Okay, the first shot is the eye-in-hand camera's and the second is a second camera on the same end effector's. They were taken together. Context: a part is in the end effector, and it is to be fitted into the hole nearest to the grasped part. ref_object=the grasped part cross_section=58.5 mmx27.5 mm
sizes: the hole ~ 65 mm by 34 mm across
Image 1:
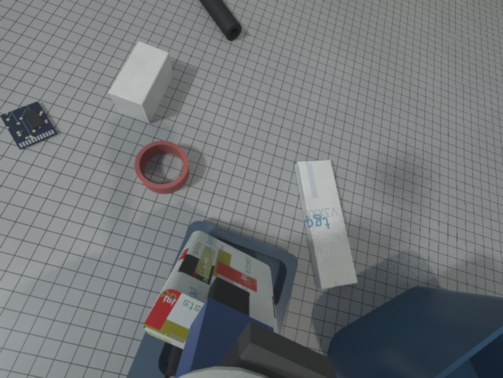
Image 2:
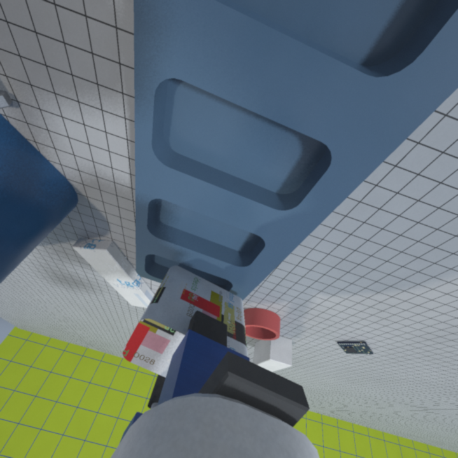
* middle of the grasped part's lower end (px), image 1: [225, 264]
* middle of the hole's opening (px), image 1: [241, 271]
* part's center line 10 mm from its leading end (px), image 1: [223, 273]
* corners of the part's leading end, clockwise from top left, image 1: [195, 228], [273, 267], [252, 297], [177, 260]
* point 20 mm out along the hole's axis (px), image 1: [246, 273]
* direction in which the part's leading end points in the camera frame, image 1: [0.00, -0.28, 0.96]
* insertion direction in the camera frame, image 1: [-0.19, 0.27, 0.94]
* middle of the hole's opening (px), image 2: [187, 278]
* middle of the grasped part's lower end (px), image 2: [200, 296]
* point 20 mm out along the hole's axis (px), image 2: [178, 303]
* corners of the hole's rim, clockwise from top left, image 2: [145, 251], [236, 282], [222, 300], [144, 273]
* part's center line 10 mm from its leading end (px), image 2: [198, 305]
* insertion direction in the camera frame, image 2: [0.20, -0.73, 0.66]
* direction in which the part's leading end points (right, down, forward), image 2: [0.00, -0.28, 0.96]
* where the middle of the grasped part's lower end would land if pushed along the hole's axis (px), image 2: [204, 284]
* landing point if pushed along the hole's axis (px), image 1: [224, 263]
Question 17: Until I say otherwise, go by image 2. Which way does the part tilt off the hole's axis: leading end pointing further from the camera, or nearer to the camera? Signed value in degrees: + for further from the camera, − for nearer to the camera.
34
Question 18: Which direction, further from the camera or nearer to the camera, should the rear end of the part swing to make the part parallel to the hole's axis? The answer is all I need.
further
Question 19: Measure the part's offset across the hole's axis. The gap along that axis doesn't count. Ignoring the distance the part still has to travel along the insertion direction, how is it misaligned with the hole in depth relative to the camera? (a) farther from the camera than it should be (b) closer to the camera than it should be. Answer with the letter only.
a
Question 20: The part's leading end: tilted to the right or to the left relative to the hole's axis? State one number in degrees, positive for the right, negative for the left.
-1
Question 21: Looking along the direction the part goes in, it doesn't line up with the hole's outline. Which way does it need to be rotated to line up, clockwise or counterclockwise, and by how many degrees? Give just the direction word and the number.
counterclockwise 8
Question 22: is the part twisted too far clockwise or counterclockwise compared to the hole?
clockwise
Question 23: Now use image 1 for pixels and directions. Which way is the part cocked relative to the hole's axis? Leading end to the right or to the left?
right
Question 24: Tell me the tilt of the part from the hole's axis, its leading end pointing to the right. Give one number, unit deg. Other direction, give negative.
10
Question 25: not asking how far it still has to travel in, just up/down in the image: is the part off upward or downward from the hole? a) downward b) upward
b
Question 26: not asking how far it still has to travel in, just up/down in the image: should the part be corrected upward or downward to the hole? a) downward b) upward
a
